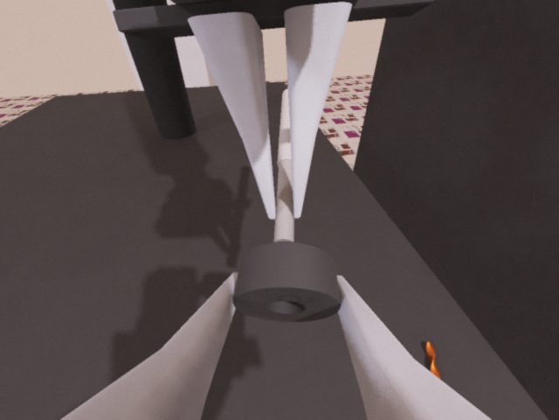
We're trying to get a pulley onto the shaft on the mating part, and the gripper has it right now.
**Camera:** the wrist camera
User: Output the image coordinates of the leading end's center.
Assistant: (287,265)
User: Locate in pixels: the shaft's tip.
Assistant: (283,244)
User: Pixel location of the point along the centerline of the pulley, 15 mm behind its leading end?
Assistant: (286,306)
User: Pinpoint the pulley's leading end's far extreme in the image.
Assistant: (286,284)
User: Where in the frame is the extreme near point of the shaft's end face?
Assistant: (283,238)
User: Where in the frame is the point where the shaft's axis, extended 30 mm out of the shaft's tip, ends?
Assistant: (281,308)
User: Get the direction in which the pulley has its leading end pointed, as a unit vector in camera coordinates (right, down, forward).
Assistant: [0.04, -0.78, 0.63]
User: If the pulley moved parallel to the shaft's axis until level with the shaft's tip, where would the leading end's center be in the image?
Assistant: (288,223)
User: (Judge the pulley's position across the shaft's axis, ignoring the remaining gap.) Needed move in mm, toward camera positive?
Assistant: -16.8 mm
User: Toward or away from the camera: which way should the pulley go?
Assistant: Away from the camera
